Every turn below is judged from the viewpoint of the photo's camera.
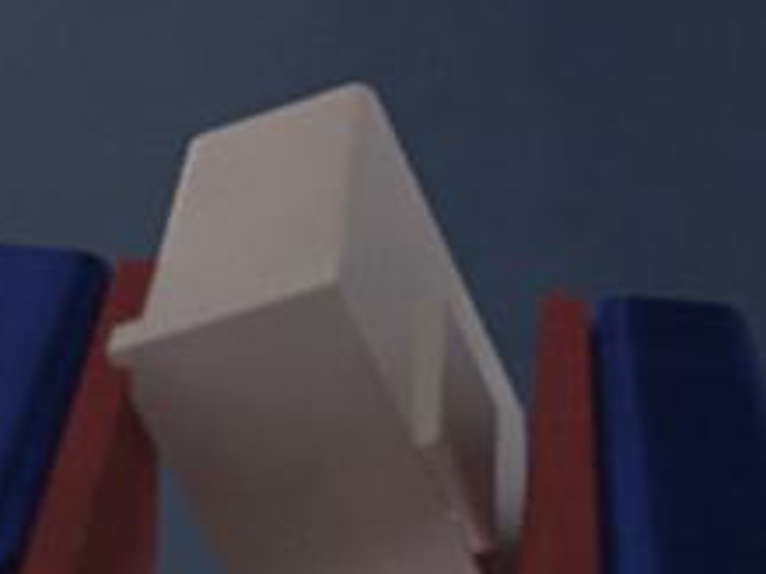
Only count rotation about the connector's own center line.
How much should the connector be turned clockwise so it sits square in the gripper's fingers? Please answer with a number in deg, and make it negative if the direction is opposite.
25.4
